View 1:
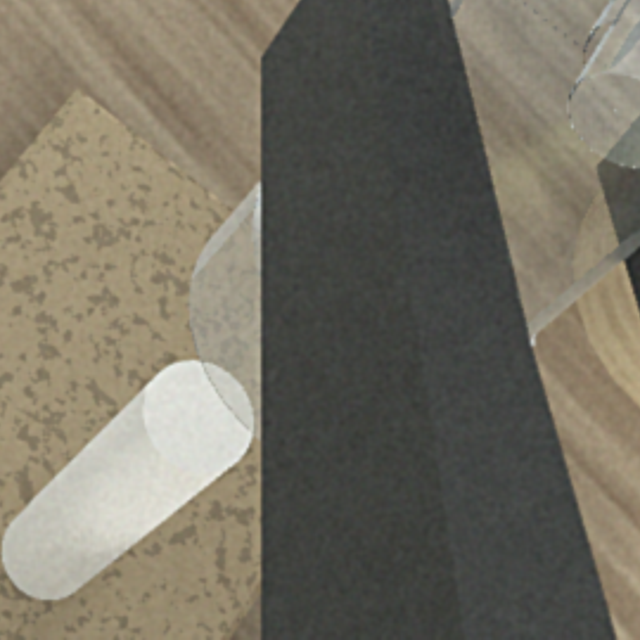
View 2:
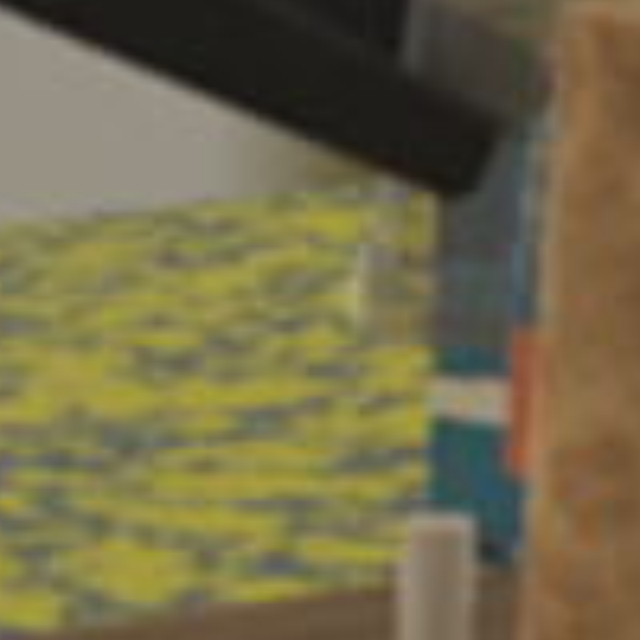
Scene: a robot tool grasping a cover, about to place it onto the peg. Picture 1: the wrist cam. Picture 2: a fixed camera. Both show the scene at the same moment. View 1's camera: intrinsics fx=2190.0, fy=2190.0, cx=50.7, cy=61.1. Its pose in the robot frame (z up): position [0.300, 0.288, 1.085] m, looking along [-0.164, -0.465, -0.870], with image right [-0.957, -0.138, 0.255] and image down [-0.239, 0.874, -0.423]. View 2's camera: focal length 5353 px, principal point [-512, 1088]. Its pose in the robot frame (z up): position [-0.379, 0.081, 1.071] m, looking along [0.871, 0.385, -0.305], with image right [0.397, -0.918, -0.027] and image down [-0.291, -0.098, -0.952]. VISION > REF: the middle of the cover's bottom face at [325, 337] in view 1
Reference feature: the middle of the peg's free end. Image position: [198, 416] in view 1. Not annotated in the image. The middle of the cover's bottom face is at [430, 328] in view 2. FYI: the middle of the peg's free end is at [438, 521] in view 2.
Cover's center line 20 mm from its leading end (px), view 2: [457, 166]
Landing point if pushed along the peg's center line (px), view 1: [209, 437]
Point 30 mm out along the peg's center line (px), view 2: [445, 275]
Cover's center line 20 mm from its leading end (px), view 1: [478, 187]
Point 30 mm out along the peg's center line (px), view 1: [347, 282]
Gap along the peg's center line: 23.8 mm
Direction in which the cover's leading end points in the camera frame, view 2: [-0.09, 0.90, 0.43]
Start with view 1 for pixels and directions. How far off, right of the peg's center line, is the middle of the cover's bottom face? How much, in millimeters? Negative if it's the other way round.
0.8
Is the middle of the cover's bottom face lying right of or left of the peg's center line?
Right
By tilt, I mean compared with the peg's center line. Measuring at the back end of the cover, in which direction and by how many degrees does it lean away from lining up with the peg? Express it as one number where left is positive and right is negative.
-6°
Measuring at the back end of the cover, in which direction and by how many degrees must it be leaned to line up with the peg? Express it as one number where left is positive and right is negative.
+6°
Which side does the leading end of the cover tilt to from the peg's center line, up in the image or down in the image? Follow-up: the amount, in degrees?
8 deg down
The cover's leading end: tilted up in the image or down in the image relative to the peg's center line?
Down
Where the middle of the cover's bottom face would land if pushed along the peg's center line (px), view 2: [424, 522]
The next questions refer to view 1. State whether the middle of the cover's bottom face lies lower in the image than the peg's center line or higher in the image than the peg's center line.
Lower
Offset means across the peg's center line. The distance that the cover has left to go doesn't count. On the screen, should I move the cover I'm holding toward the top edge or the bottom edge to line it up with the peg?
top
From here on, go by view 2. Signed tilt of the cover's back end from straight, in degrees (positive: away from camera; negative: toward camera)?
-7°
